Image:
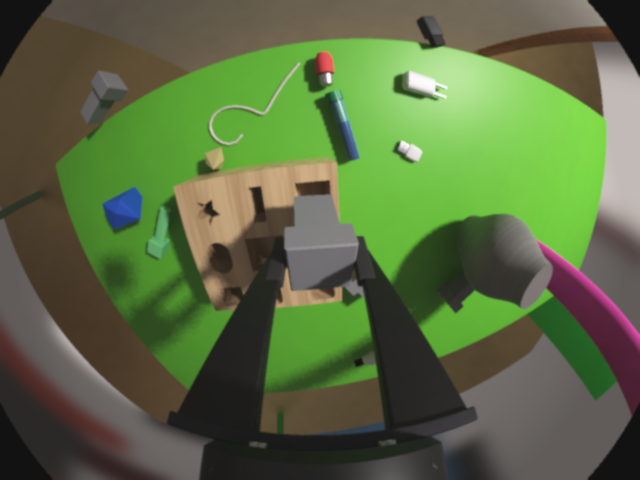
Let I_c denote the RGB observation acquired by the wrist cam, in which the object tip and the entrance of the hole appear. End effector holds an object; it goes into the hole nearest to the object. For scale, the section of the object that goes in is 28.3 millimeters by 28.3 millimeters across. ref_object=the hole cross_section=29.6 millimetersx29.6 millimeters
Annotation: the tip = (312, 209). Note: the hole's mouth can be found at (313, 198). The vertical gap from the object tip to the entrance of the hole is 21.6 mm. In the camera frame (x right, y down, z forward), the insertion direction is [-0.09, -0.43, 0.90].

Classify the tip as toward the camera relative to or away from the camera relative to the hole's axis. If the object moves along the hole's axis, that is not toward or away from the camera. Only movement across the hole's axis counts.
away

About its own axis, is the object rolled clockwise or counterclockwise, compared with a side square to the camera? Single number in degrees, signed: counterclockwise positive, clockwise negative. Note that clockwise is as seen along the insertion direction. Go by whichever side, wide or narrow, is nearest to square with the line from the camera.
-6

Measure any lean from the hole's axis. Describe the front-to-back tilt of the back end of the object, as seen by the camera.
Leaning away from the camera

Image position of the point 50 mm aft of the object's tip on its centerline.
(319, 256)

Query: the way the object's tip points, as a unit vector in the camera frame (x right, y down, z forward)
[-0.11, -0.68, 0.72]

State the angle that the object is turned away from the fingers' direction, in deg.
10°

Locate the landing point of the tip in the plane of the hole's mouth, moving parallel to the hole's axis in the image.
(311, 202)
